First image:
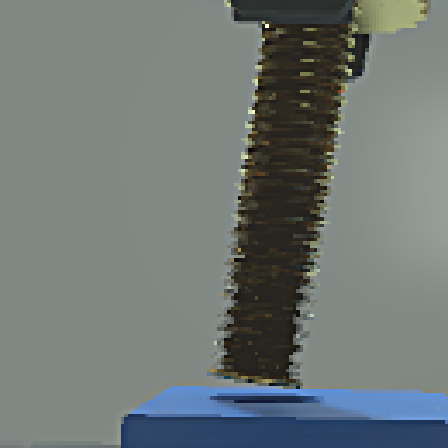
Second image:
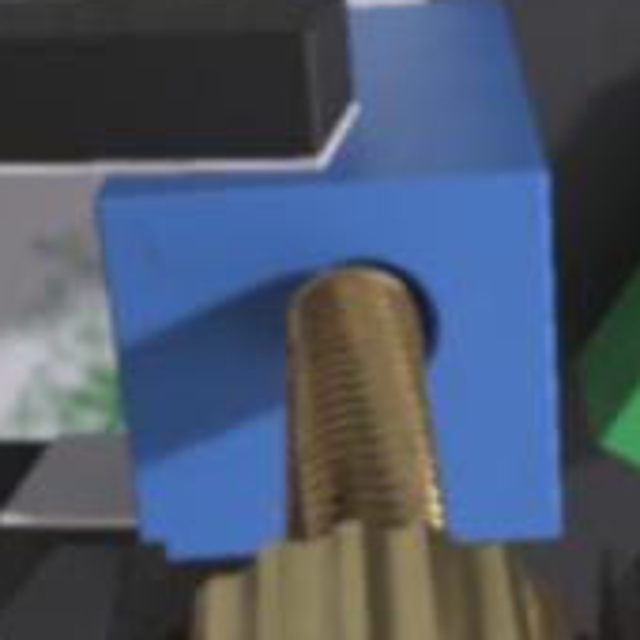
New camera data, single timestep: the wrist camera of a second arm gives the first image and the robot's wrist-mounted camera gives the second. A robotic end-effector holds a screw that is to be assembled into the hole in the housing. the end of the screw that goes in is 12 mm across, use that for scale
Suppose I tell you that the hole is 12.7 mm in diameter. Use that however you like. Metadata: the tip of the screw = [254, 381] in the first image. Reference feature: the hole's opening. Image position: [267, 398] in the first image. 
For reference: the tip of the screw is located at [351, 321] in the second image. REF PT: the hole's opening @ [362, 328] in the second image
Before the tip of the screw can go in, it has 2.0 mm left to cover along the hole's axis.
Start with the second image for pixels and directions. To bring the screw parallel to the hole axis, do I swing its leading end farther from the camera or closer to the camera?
Farther

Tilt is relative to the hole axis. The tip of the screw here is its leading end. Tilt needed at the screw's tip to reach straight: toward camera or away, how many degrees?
Away, 7°

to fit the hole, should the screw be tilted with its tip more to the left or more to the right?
right

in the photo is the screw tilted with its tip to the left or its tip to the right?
left

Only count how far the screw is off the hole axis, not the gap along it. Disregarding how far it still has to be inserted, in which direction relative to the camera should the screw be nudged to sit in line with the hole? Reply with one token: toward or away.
away

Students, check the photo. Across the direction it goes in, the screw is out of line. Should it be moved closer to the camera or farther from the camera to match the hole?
Farther

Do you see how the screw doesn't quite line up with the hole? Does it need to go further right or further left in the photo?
It needs to go further right.

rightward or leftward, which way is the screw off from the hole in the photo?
leftward

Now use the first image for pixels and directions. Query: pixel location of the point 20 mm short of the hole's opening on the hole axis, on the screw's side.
[273, 232]

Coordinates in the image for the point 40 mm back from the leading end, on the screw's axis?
[305, 60]

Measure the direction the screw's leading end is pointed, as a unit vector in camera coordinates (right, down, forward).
[-0.15, 0.98, -0.16]

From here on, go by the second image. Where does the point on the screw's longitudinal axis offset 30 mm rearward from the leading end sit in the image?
[365, 528]

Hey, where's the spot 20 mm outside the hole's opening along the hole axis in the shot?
[357, 430]

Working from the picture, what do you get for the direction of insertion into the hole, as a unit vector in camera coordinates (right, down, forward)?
[-0.01, -0.35, 0.94]

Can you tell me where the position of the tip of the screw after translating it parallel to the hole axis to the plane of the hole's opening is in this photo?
[352, 313]

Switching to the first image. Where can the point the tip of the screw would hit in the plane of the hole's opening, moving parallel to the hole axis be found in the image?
[253, 398]
